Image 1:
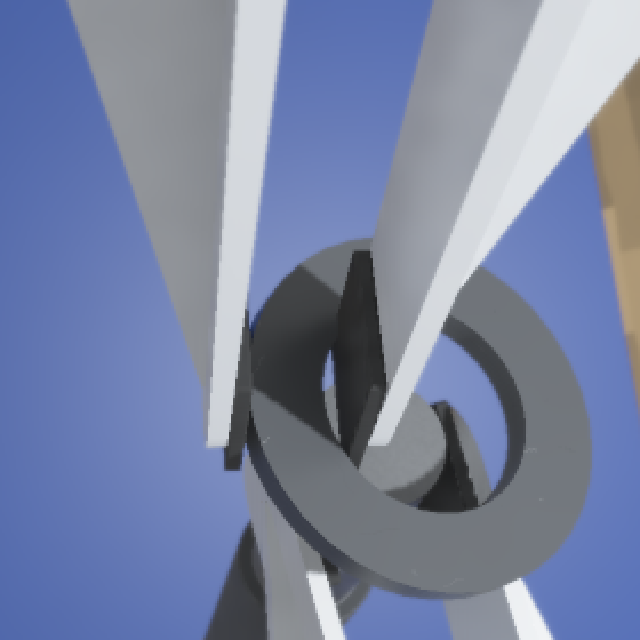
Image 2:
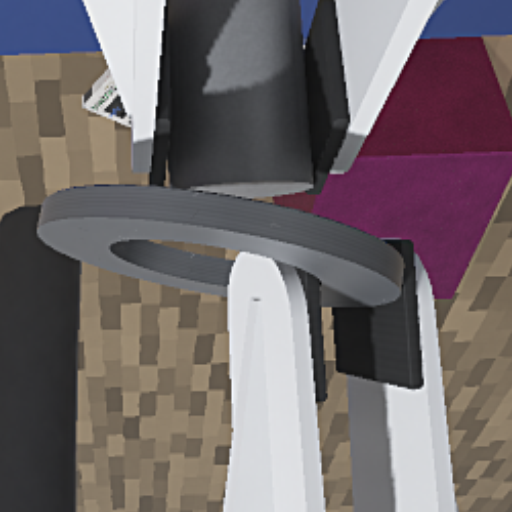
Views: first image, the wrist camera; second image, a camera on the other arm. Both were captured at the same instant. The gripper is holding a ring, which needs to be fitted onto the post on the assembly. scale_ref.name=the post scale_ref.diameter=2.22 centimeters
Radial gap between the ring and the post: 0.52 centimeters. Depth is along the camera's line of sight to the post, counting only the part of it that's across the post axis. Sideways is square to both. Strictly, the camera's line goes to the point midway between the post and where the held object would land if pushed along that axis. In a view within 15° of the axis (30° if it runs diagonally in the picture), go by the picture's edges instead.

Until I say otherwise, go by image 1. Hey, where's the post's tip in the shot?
(373,441)
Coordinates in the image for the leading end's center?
(410,417)
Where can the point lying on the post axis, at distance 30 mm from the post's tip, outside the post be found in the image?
(427,347)
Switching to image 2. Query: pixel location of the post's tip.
(240,191)
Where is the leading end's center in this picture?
(218,237)
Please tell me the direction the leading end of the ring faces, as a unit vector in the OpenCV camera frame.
[0.19, -0.95, 0.23]
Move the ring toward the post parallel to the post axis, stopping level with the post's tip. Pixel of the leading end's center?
(215,192)
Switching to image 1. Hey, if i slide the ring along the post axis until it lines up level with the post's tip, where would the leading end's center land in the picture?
(398,436)
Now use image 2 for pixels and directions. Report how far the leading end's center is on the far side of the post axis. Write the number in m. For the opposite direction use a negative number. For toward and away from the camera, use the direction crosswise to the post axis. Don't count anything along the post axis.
-0.0010
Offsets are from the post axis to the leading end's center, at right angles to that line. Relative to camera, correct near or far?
Far
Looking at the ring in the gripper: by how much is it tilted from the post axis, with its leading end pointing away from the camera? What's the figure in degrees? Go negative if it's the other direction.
8
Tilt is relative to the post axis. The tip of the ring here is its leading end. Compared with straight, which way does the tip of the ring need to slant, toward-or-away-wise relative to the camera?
Toward the camera
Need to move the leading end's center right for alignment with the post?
yes
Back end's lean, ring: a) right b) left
b
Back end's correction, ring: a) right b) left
a
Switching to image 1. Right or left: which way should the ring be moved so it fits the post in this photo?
left
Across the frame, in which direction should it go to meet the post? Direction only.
left
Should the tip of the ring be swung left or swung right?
It should be swung right.
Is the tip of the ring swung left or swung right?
It's swung left.
